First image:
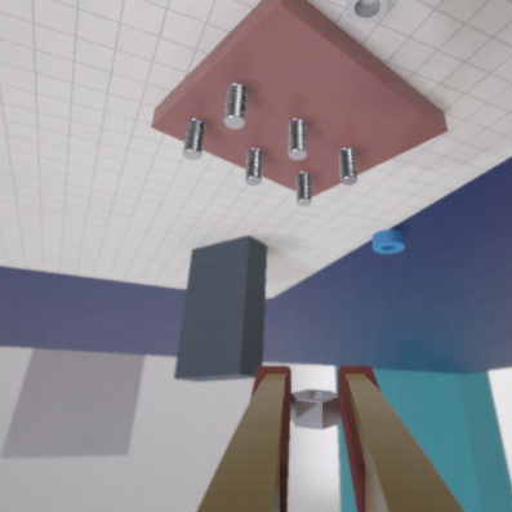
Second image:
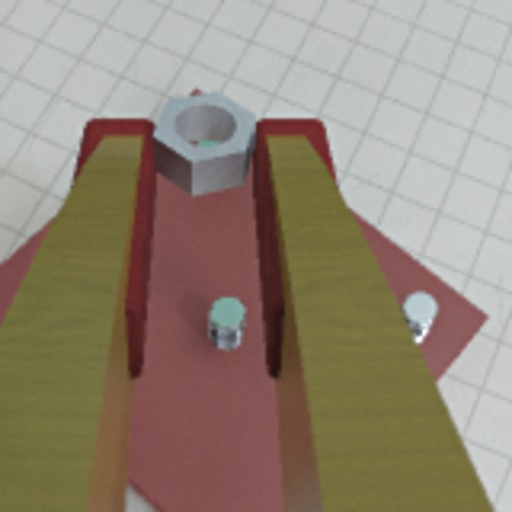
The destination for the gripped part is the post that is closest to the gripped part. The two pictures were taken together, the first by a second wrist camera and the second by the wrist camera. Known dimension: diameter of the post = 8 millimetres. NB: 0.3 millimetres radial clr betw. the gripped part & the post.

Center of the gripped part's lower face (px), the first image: [315, 394]
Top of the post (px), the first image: [297, 155]
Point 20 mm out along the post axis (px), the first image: [297, 198]
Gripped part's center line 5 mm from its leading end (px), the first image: [315, 414]
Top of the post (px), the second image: [227, 312]
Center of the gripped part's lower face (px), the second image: [204, 160]
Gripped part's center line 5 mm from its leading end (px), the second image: [204, 134]
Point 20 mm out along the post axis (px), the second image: [230, 279]
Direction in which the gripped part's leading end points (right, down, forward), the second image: [-0.01, 0.78, 0.63]
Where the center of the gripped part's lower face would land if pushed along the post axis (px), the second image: [204, 350]
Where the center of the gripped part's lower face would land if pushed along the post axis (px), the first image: [310, 142]
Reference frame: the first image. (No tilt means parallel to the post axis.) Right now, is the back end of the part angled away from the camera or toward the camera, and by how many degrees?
Away from the camera, 17 degrees
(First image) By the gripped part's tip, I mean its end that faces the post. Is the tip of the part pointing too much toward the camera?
Yes
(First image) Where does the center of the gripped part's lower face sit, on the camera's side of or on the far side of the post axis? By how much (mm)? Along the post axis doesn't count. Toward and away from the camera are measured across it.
Camera's side, 9 mm
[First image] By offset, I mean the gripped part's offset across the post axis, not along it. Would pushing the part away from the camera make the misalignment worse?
No
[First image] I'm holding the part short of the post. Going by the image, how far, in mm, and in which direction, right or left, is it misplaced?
5 mm, right
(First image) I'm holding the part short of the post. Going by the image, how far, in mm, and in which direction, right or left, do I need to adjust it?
5 mm, left
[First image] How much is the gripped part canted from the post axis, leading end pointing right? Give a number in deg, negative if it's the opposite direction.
1
